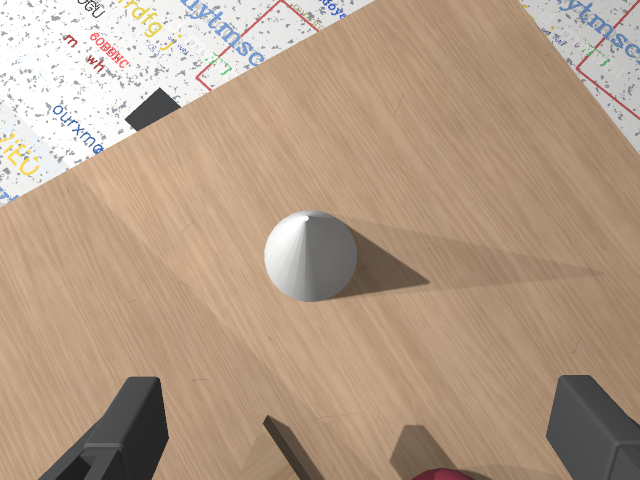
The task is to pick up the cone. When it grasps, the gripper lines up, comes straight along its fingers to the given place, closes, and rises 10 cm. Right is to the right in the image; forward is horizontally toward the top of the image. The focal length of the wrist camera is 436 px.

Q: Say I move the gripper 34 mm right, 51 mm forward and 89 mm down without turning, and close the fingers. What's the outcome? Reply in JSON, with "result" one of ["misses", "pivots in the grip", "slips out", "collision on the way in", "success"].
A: {"result": "collision on the way in"}
